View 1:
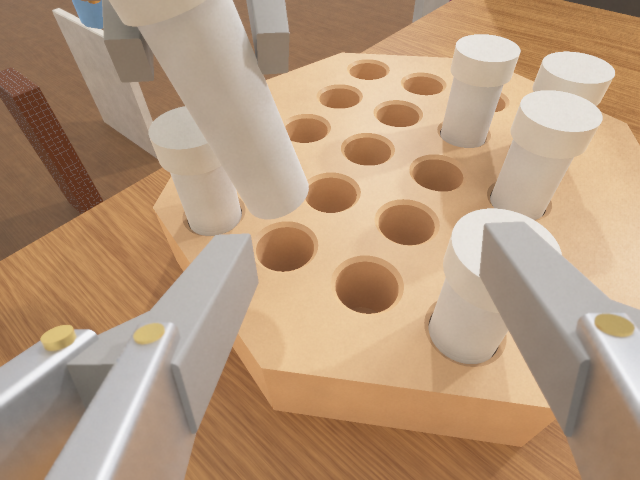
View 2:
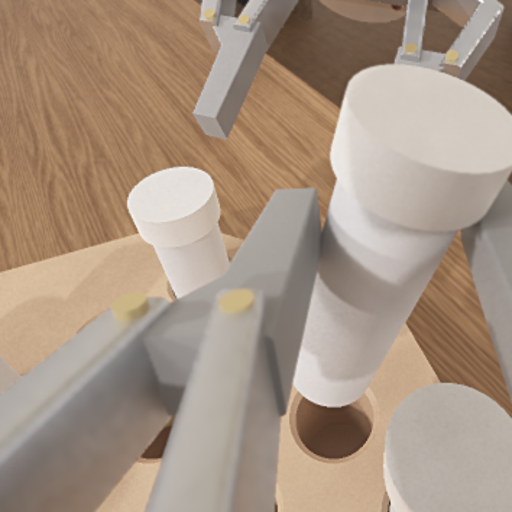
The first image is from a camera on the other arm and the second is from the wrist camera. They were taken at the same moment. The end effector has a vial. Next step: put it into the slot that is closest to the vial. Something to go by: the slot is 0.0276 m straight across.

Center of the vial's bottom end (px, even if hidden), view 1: (278, 196)
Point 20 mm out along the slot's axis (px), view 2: (331, 386)
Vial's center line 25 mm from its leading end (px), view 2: (348, 319)
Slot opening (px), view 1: (284, 245)
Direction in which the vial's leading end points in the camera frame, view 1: [0.27, 0.60, 0.75]

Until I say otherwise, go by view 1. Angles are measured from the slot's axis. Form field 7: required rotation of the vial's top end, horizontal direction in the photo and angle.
Right, 14.8°
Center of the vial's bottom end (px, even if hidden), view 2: (329, 364)
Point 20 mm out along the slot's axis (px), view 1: (280, 215)
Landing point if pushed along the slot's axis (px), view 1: (285, 247)
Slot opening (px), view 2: (334, 414)
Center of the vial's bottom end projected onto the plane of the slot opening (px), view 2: (334, 411)
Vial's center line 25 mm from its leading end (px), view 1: (254, 149)
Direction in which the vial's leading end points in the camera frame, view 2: [-0.22, 0.71, 0.67]
